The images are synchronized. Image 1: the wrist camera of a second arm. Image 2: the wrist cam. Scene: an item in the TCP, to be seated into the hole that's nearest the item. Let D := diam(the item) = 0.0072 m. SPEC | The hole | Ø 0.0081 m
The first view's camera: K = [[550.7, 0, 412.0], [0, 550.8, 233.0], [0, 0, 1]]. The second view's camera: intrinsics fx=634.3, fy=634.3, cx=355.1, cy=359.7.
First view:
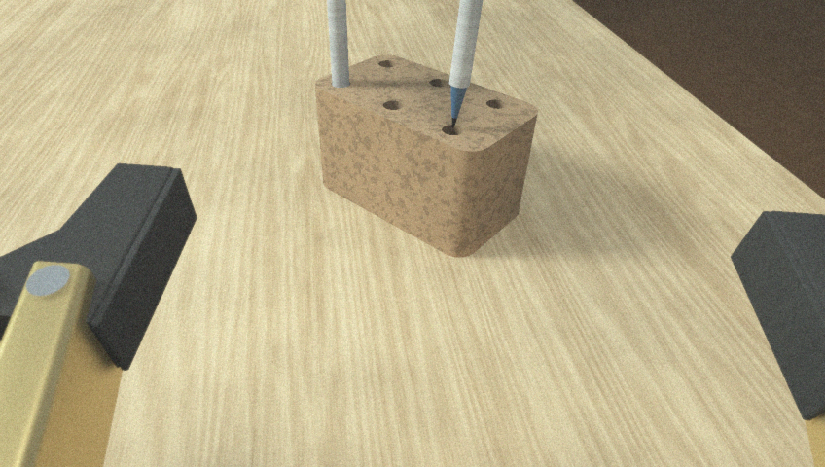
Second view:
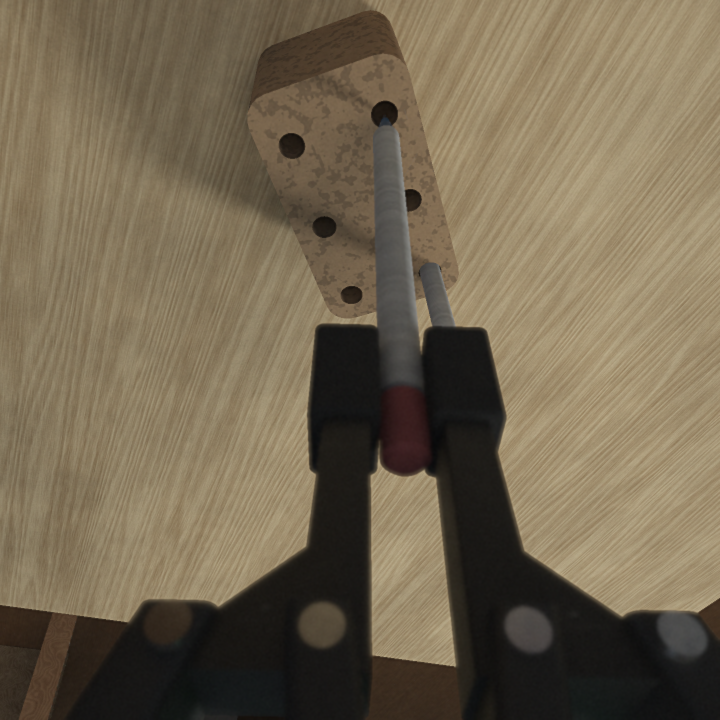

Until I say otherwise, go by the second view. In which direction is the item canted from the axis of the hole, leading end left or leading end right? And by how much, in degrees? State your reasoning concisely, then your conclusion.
Leading end at (384, 115)
50 mm back along its center line: (389, 194)
If it were straight, that would be at (403, 194)
The difference has a component of 13.6 px left
At about 4.3 px/mm, that's 13.6 / 4.3 = 3.2 mm
Its rear end leans asin(3.2 / 50) = 4° that way, so its leading end points right
So: Right, 4°

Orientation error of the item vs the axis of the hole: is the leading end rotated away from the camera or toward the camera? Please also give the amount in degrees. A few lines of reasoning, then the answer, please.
If it were straight, the item would be seen about 21° from end-on
It's seen about 20° from end-on
Its rear end leans 21 - 20 = 1° toward the camera, so its leading end points away from the camera
So: Away, 1°

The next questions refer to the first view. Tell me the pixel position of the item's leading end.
(453, 127)

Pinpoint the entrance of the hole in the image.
(452, 130)

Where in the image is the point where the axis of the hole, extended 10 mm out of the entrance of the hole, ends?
(454, 104)

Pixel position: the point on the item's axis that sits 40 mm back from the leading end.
(469, 14)

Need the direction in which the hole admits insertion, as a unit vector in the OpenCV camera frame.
[-0.03, 0.78, 0.63]

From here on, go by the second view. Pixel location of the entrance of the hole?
(384, 114)

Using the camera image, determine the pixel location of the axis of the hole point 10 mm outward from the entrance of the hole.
(387, 127)

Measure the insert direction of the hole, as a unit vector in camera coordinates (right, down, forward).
[-0.05, -0.66, 0.75]

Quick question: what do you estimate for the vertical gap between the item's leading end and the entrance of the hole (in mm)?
1.0 mm

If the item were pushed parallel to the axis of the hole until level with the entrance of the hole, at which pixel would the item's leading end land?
(384, 114)

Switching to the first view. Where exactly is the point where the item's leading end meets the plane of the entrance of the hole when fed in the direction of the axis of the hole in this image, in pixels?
(452, 129)

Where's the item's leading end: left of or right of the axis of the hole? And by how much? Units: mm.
0.0 mm
